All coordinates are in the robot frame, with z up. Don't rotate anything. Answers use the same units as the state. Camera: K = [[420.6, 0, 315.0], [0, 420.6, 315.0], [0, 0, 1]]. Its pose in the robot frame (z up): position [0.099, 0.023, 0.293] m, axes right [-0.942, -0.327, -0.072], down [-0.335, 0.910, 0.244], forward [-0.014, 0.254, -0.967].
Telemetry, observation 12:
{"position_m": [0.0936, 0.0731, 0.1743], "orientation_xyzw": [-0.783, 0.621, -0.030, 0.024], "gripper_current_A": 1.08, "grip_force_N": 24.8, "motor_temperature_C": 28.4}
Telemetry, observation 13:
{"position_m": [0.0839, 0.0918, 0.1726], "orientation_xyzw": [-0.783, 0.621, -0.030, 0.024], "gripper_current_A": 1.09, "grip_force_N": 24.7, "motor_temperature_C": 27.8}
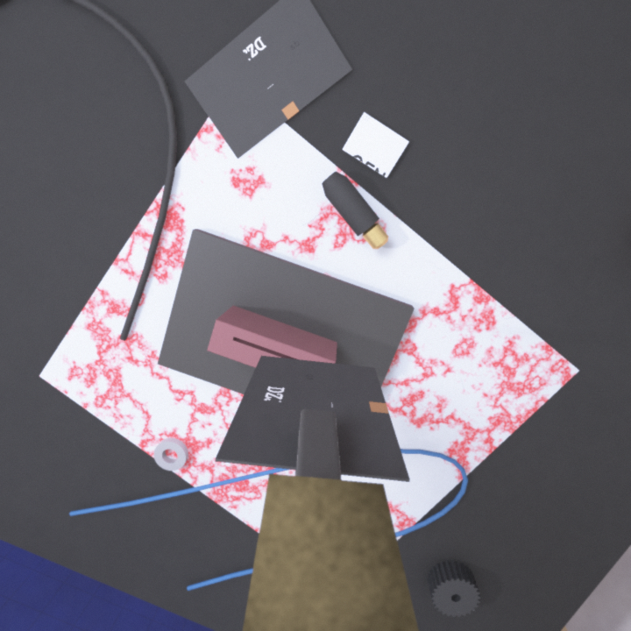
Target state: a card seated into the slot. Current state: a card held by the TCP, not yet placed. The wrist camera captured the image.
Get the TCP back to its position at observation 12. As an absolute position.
[0.0936, 0.0731, 0.1743]
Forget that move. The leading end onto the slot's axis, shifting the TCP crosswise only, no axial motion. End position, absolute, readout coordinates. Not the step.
[0.1046, 0.1111, 0.1726]
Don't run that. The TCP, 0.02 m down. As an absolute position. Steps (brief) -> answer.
Now at [0.0839, 0.0918, 0.1726]
Move by [0.0000, 0.0000, -0.0200]
x: 0.0839 + 0.0000 = 0.0839
y: 0.0918 + 0.0000 = 0.0918
z: 0.1726 - 0.0200 = 0.1526
Answer: [0.0839, 0.0918, 0.1526]
